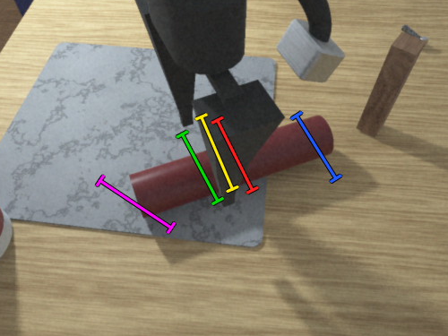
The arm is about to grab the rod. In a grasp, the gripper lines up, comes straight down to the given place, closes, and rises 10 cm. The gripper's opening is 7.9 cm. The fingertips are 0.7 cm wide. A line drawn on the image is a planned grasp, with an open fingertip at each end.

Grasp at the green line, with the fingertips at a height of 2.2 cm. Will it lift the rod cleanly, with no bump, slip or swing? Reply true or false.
true
